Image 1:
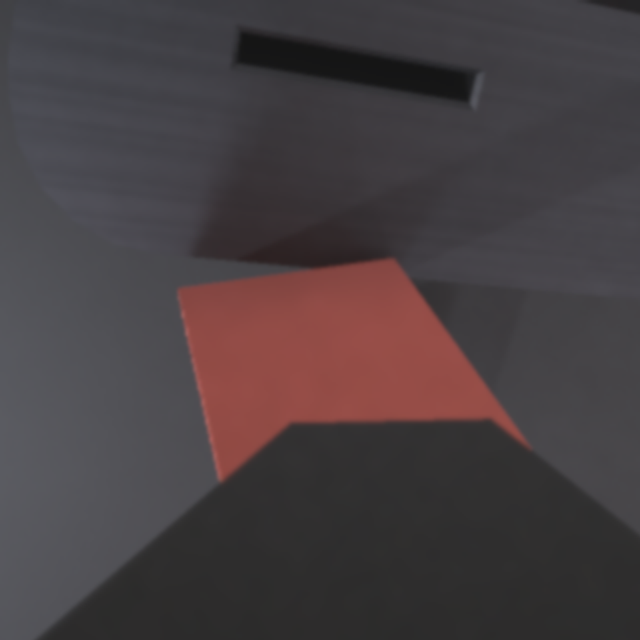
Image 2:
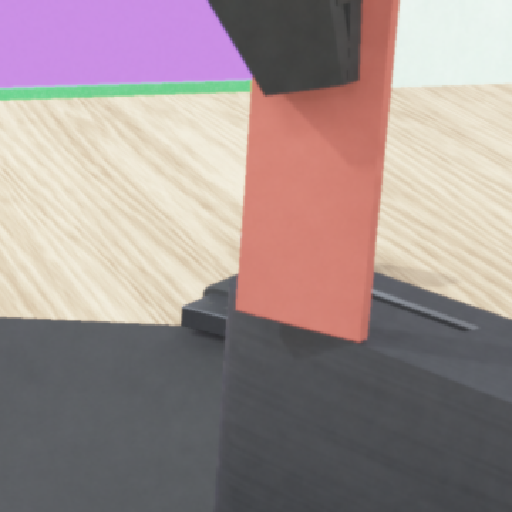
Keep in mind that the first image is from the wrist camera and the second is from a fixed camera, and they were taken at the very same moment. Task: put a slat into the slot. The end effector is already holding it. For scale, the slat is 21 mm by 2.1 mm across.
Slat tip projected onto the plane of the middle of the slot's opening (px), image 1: (288, 281)
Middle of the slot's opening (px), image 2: (414, 309)
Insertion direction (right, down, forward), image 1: [-0.28, -0.57, 0.77]
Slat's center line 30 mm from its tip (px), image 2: (317, 118)
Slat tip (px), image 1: (289, 282)

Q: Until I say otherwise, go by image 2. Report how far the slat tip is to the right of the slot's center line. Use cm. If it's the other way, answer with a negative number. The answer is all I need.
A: -1.62

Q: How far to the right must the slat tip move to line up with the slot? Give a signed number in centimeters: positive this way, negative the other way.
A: 1.62

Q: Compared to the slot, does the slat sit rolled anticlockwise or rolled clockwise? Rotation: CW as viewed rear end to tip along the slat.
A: Anticlockwise

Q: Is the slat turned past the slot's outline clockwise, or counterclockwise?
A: counterclockwise
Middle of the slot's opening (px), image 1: (362, 70)
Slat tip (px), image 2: (299, 324)
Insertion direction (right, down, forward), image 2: [-0.01, 0.91, 0.41]
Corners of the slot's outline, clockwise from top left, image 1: (240, 32), (478, 75), (471, 104), (237, 64)
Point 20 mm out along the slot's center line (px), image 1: (434, 133)
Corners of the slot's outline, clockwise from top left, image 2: (356, 291), (368, 289), (475, 327), (463, 330)
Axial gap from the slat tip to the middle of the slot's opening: 0.02 cm
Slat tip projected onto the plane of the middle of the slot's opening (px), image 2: (299, 325)

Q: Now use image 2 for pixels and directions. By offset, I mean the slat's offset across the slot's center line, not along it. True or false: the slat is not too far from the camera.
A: True
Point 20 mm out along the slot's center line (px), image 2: (429, 176)
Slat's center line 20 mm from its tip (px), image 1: (335, 382)

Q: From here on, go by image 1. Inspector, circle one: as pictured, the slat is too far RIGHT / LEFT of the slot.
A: Left
